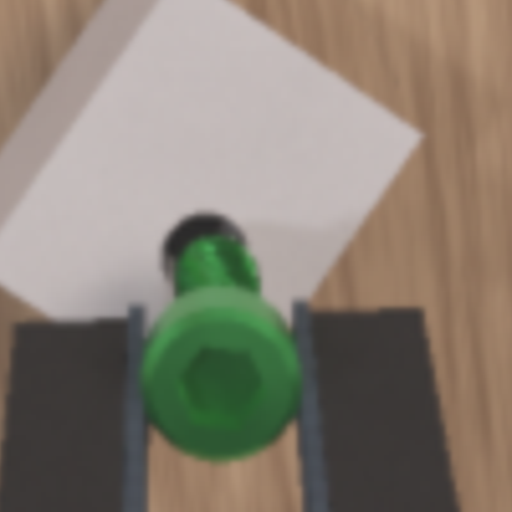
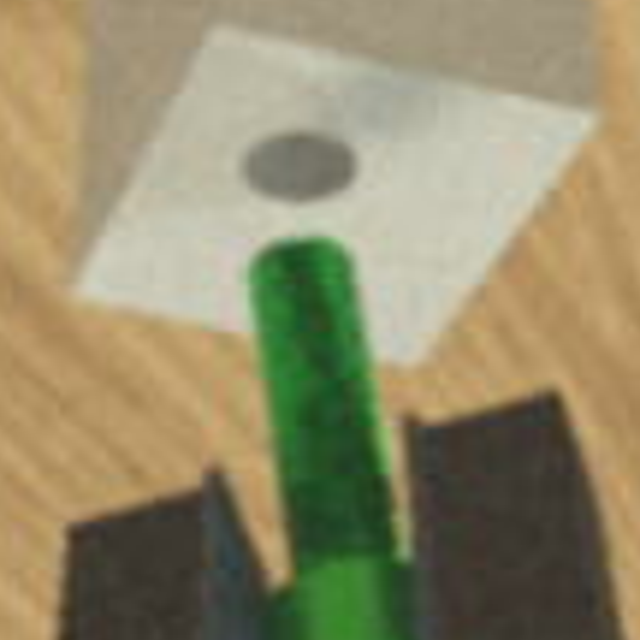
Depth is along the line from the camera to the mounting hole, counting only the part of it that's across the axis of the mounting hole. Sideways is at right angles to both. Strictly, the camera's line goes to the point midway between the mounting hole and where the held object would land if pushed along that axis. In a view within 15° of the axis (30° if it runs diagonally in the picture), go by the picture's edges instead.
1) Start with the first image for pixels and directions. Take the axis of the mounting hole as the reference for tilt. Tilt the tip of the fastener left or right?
Left
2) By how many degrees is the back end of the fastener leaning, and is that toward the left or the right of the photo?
7°, toward the left.
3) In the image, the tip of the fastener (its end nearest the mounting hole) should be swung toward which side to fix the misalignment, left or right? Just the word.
left
